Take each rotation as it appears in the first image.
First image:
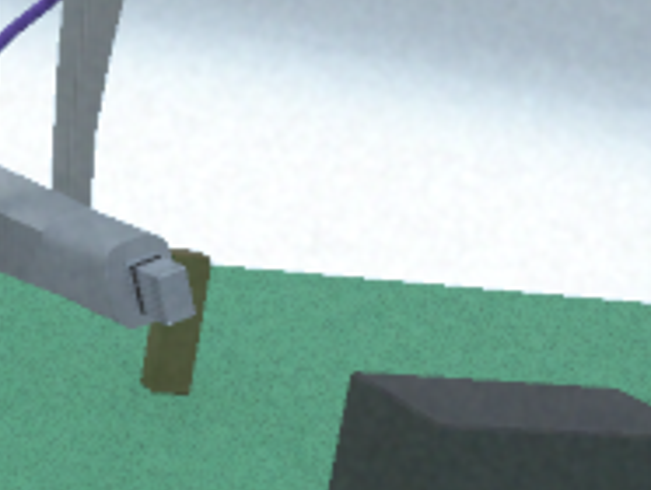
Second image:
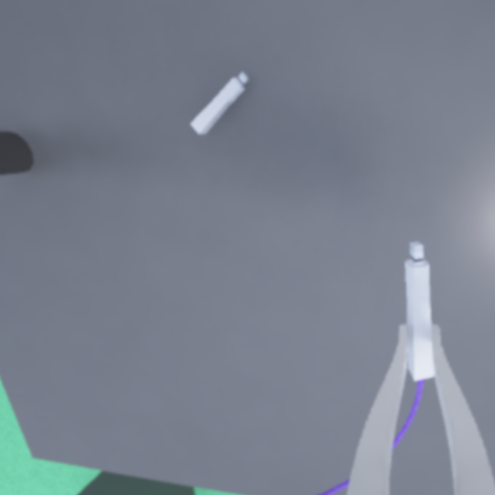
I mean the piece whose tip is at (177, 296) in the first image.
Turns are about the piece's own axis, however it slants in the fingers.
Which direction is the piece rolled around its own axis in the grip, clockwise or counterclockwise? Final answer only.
counterclockwise

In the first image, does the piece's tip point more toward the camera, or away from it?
toward

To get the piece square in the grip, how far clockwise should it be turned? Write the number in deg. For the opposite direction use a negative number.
+18
